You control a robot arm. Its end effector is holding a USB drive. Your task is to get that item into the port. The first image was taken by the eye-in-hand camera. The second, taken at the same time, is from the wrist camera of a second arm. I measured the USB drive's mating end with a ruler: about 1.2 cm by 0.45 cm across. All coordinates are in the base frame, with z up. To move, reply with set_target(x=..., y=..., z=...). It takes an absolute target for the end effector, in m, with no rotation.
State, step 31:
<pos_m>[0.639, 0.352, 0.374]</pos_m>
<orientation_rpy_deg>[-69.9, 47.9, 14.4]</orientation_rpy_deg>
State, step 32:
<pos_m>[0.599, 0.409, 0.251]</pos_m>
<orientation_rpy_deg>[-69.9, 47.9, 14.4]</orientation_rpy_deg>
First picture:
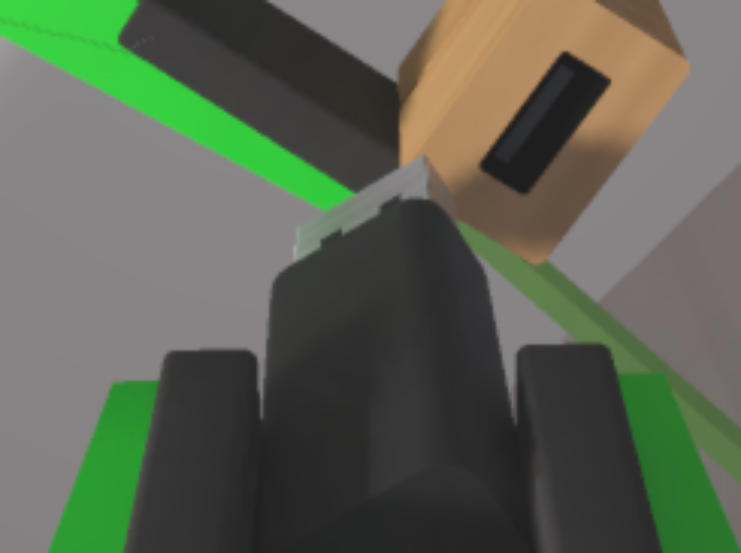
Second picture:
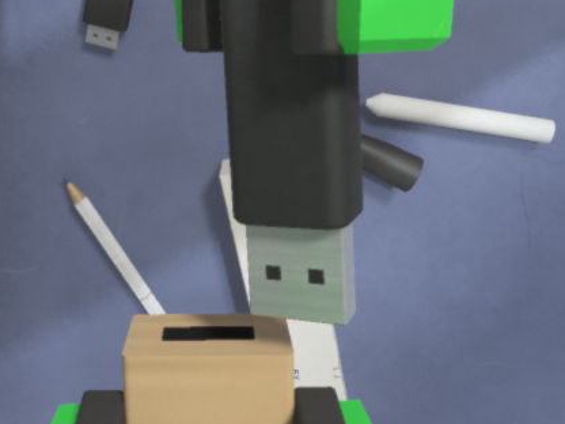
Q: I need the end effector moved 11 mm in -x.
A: set_target(x=0.588, y=0.409, z=0.251)
